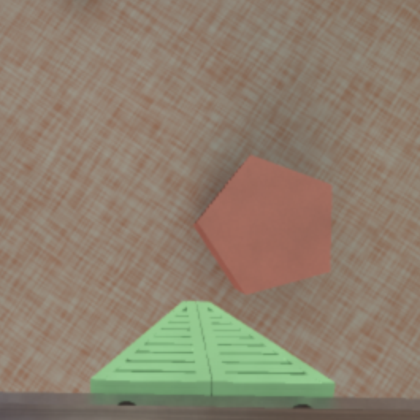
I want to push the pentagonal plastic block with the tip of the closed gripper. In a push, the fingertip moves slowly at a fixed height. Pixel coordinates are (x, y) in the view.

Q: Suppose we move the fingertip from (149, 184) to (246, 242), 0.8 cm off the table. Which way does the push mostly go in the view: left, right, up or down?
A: right

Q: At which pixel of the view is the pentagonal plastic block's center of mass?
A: (263, 226)

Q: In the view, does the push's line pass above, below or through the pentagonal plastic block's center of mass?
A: Below it

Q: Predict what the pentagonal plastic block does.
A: It slides, and turns counterclockwise by about 50° (seen from above).
